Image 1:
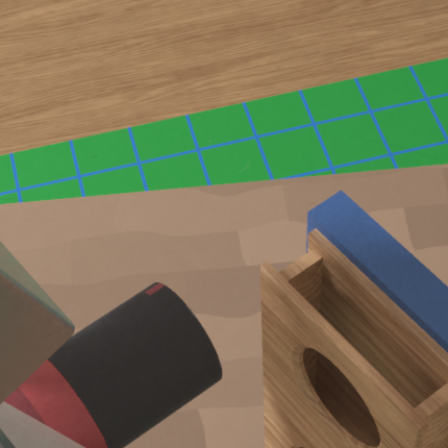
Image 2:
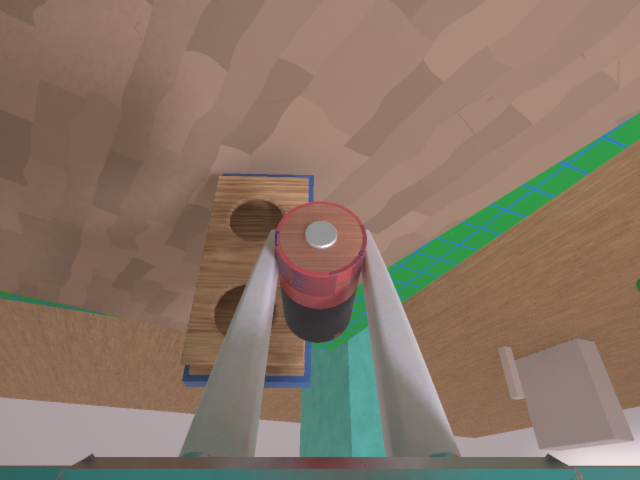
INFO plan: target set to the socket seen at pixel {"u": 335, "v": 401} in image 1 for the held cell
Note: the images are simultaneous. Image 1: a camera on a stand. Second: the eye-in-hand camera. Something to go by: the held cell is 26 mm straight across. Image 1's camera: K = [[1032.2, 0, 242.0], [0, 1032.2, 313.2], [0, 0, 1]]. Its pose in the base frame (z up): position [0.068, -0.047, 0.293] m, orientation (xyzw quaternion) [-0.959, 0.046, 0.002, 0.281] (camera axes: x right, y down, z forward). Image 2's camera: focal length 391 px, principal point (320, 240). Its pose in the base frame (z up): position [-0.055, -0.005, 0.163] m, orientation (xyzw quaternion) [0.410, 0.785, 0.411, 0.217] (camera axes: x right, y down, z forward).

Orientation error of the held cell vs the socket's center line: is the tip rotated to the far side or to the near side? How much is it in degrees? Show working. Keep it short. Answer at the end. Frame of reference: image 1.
If it were straight, the held cell would be seen about 75° from end-on
It's seen about 75° from end-on
Its rear end leans 75 - 75 = 0°
So: 0°
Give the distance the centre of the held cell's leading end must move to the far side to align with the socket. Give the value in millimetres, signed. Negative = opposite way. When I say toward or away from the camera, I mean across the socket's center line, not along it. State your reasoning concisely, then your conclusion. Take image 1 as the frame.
Image 1: tip at (187, 331), socket at (335, 401)
Image 2: tip at (317, 310), socket at (244, 310)
Let g be the gap along the axis, d the offset away from image 1's camera, and s the offset downward in image 1
s ≈ -31.2 mm
In image 1 it looks 16.8 mm out along the axis: 0.94 g + 0.33 d + 0.02 s = 16.8
In image 2 it looks 26.0 mm across the axis (right is positive): 0.72 d - 0.69 s = 26.0
Solving: g = 16.4 mm, d = 6.2 mm
So: -6.2
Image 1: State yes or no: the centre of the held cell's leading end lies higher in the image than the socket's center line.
yes
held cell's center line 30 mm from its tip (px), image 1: (73, 407)
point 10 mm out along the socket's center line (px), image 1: (299, 427)
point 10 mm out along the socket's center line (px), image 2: (241, 299)
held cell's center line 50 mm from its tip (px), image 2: (321, 235)
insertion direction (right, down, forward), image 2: [-0.02, 0.57, 0.82]
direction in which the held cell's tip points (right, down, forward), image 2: [-0.02, 0.57, 0.82]
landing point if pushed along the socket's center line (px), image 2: (316, 327)
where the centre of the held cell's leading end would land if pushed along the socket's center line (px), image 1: (246, 292)
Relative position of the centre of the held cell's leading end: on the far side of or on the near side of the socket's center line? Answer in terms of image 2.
near side
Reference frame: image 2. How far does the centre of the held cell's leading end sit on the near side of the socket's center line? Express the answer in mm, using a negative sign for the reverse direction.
13.1
